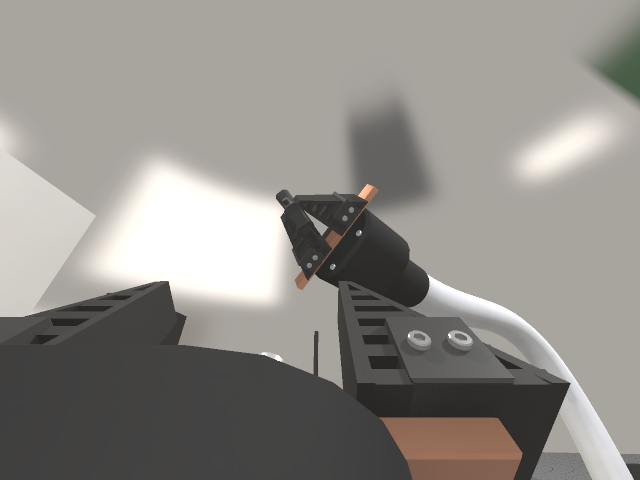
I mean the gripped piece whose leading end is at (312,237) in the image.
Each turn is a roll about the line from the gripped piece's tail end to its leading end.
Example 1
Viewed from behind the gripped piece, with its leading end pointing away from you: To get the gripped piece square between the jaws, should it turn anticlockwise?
no

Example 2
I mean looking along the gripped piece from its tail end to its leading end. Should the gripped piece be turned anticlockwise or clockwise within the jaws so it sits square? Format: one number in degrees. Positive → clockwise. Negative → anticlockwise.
18

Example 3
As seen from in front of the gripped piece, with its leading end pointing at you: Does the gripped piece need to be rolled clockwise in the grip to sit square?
no
